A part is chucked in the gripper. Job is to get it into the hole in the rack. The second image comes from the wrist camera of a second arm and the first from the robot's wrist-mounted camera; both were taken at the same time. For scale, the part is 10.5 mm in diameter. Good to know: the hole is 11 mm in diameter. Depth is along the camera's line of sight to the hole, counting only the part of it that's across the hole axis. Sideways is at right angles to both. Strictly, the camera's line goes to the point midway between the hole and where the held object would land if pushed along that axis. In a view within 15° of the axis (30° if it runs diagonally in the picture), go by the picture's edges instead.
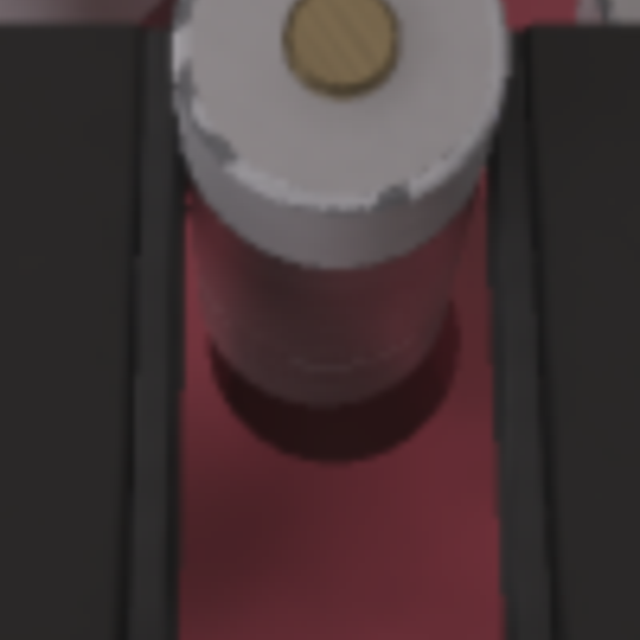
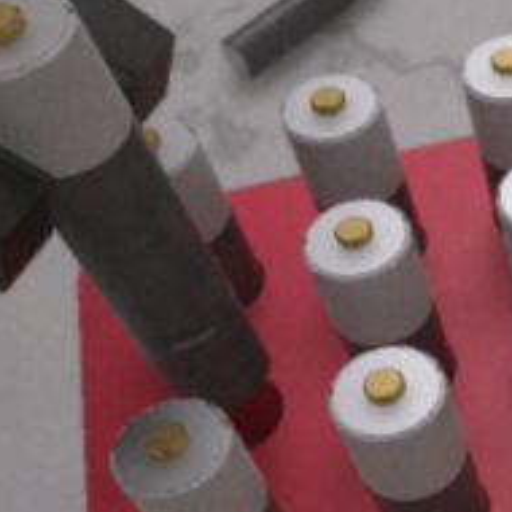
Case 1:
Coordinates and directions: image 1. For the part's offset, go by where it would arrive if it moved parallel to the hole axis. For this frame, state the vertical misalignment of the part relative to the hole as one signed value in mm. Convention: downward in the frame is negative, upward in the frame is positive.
+1.1 mm
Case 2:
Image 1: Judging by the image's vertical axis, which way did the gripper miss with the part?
Up
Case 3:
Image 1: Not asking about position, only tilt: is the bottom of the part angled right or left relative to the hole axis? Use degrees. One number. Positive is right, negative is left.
-1
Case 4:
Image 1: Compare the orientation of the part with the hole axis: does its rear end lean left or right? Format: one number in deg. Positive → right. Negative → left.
1
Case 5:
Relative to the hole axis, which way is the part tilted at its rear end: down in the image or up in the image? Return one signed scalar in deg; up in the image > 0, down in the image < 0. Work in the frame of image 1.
-1
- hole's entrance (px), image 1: [334, 339]
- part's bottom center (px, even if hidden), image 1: [323, 283]
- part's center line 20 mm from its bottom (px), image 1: [330, 193]
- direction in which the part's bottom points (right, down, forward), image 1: [-0.12, 0.11, 0.99]
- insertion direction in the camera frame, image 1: [-0.10, 0.13, 0.99]
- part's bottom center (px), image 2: [221, 373]
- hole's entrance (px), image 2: [233, 413]
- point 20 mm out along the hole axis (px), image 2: [162, 294]
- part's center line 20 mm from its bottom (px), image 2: [139, 244]
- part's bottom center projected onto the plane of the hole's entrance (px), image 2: [244, 413]
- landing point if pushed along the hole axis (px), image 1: [324, 314]
